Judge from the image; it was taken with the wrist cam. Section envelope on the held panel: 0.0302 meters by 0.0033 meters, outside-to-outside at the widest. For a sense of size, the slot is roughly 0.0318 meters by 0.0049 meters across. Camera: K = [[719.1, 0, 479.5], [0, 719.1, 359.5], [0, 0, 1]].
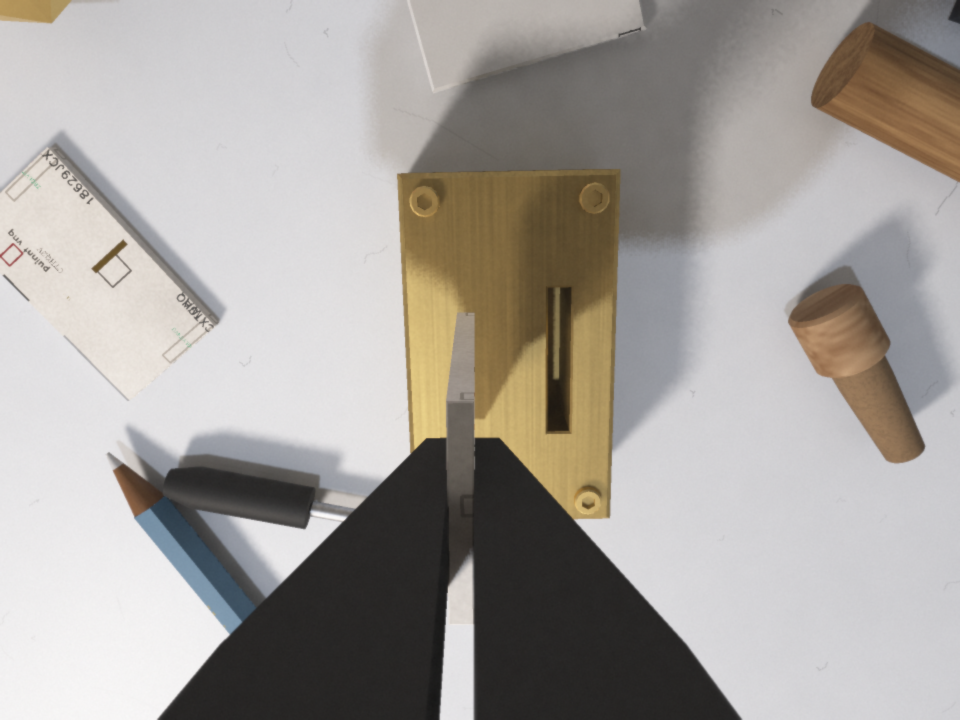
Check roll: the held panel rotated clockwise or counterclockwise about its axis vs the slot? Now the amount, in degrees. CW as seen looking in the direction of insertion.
1 degree clockwise
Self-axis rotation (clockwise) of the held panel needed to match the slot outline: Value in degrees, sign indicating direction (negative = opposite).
-1
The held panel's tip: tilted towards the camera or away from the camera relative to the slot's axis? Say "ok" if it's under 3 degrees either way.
ok
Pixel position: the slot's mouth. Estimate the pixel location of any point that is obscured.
[559, 361]
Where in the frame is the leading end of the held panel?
[466, 388]
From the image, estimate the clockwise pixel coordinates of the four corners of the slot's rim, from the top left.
[548, 288], [571, 287], [569, 431], [547, 432]
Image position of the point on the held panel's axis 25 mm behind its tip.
[464, 434]
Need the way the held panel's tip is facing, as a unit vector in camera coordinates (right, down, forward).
[-0.01, -0.26, 0.97]
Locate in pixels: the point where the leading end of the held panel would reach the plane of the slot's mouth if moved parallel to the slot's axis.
[466, 369]
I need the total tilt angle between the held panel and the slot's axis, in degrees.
0
